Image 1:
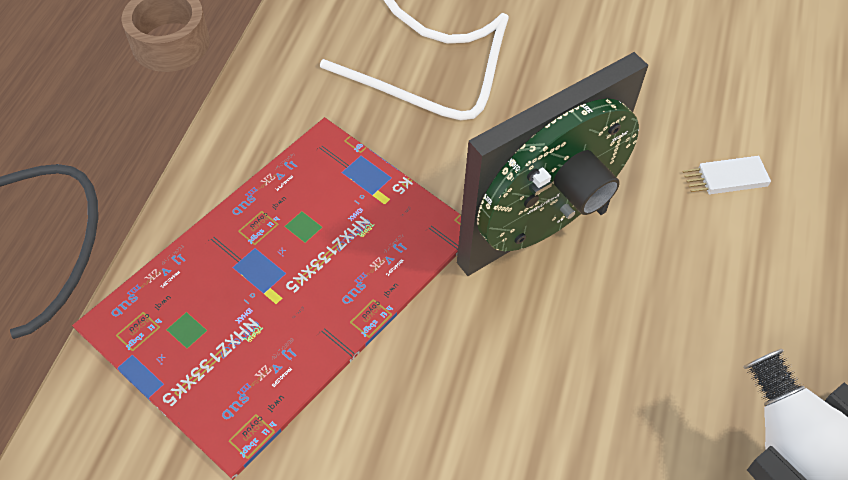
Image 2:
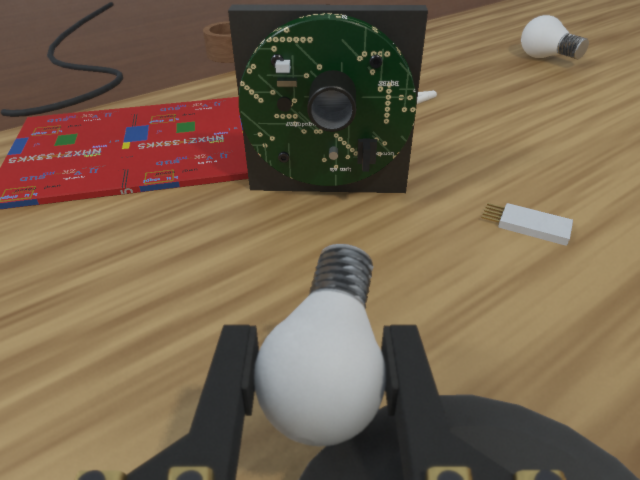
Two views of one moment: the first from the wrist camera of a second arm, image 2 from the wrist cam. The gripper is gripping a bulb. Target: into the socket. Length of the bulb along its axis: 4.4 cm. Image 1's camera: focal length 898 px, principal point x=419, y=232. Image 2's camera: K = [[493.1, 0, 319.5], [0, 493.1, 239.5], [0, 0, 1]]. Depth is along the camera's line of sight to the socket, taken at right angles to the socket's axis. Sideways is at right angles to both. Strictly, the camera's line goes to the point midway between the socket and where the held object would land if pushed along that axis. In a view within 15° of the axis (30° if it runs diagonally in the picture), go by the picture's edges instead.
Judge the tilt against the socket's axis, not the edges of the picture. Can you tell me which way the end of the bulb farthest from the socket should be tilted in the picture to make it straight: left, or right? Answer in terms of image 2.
Right
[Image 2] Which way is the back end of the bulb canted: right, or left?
It's canted left.
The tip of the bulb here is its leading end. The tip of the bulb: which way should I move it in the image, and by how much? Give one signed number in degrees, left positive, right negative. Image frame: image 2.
10°
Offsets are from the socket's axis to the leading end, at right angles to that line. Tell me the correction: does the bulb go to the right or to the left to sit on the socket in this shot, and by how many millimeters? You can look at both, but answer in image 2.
To the left, 6.0 millimeters
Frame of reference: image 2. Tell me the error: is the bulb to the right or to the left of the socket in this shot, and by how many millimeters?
To the right, 6.0 millimeters
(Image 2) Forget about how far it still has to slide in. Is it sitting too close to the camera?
No
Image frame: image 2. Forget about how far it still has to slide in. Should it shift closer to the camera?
Yes
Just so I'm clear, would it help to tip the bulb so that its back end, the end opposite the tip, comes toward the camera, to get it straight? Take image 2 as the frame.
Yes
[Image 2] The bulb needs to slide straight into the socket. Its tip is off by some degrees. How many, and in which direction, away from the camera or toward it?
12 degrees, toward the camera.
